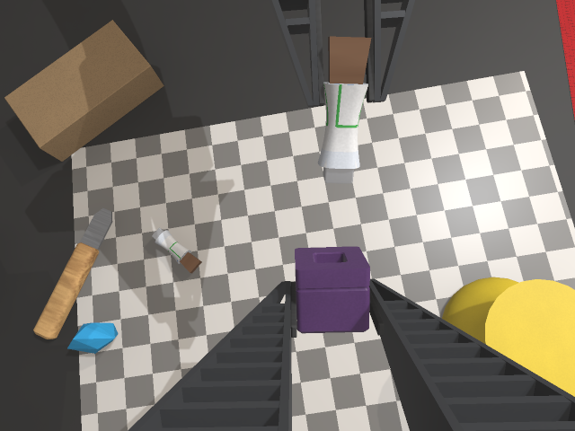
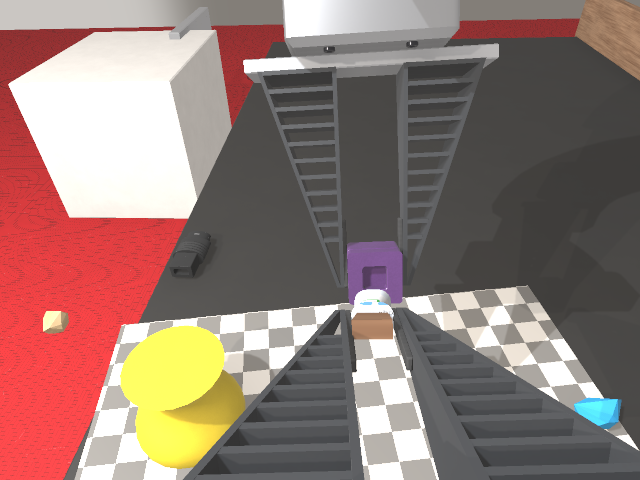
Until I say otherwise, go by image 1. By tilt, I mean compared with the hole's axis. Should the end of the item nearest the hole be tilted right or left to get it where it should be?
right
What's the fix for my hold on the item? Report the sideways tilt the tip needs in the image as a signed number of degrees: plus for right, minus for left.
5°
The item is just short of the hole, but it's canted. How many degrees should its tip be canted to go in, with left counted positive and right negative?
-5°
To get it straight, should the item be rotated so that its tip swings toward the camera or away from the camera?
Toward the camera
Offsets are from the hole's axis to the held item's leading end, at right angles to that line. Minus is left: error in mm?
3 mm
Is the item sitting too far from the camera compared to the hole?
Yes
